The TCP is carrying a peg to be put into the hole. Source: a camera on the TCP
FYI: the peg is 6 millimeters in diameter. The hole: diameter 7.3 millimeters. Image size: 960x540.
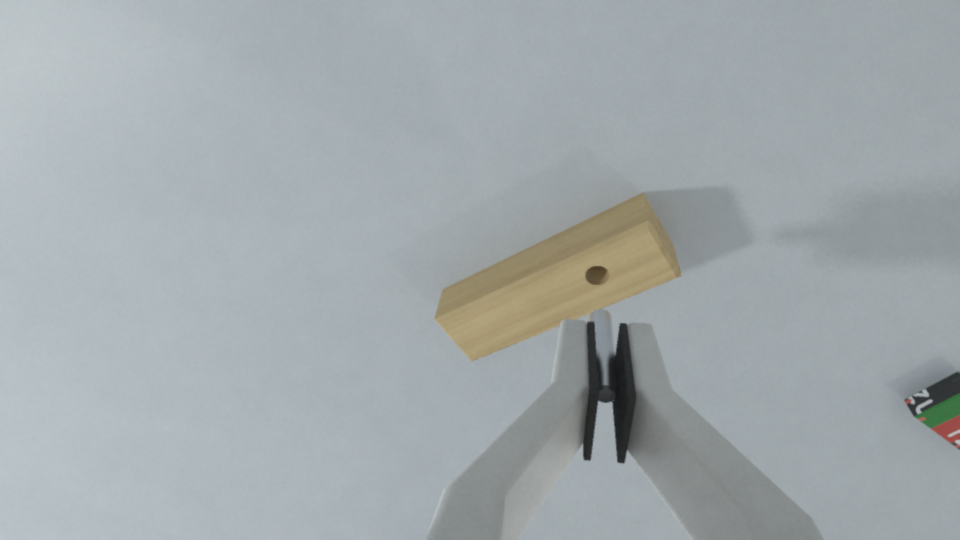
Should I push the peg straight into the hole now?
Yes. It's lined up and straight, so push it straight in.
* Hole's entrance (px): (597, 275)
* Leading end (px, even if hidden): (600, 316)
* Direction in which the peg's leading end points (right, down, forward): [0.12, -0.58, 0.80]
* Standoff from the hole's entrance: 19.3 mm
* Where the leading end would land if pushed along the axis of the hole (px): (597, 275)
